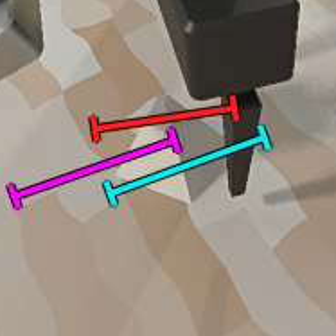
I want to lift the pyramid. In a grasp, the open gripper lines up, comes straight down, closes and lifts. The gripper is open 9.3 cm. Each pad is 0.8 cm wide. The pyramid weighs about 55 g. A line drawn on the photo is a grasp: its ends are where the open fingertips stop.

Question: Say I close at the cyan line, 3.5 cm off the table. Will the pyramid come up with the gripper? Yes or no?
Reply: No
